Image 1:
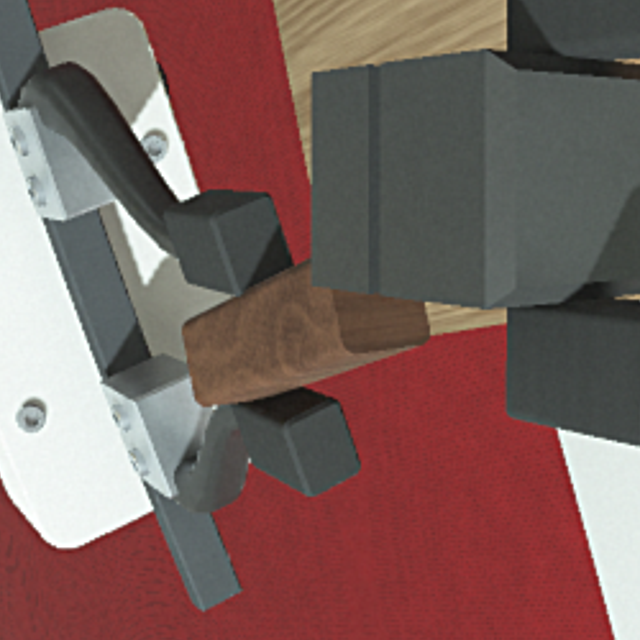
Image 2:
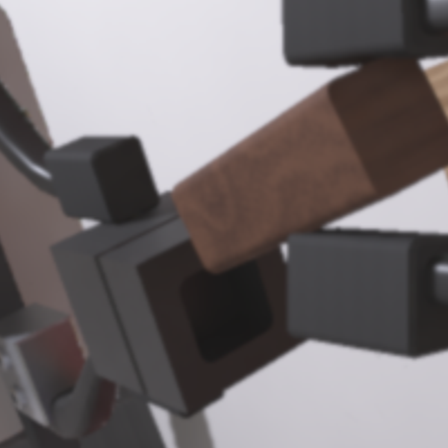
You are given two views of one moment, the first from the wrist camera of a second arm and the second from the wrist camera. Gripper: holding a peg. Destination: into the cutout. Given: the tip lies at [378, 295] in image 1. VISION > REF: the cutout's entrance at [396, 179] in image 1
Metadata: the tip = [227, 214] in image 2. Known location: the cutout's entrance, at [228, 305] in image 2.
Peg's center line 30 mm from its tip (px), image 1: [232, 357]
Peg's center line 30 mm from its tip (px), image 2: [387, 126]
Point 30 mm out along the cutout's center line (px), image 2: [416, 349]
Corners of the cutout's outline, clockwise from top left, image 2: [175, 283], [250, 243], [276, 325], [204, 367]
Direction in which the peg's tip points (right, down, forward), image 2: [-0.35, 0.28, 0.89]
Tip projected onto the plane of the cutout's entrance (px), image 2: [206, 211]
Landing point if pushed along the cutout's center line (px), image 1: [406, 299]
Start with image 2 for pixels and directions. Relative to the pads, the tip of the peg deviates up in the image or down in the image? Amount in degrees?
Down, 16.2°
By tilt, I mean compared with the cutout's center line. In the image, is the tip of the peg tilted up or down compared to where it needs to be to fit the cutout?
down
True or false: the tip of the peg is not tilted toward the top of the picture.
True
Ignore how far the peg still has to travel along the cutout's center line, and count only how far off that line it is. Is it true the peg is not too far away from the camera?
Yes
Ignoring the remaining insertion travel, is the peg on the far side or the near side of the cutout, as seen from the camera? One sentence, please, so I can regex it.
It is on the near side.
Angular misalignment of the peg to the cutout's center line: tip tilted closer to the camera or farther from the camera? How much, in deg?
Farther, 10.3°
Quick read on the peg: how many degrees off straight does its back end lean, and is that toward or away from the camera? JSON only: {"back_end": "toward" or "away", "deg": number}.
{"back_end": "toward", "deg": 10.3}
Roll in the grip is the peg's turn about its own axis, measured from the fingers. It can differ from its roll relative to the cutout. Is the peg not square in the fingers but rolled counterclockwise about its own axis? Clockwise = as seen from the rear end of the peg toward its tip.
Yes
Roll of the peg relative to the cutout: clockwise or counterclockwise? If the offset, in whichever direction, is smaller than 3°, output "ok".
ok
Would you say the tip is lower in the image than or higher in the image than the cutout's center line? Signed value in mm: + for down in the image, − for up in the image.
-9.8
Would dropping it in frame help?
Yes
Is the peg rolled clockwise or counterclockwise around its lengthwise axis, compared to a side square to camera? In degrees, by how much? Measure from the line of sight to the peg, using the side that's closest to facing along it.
Clockwise, 3.0°
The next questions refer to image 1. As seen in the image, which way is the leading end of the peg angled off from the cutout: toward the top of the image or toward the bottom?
top
